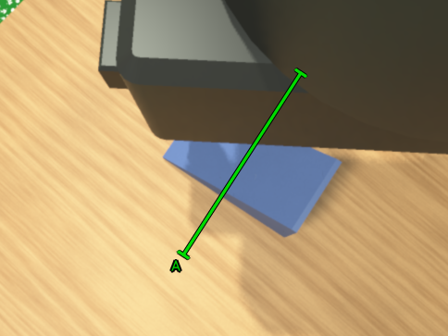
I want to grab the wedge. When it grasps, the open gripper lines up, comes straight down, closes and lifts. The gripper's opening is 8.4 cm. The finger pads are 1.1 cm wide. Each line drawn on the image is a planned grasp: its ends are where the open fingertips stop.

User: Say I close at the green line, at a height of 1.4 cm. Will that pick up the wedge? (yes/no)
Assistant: yes
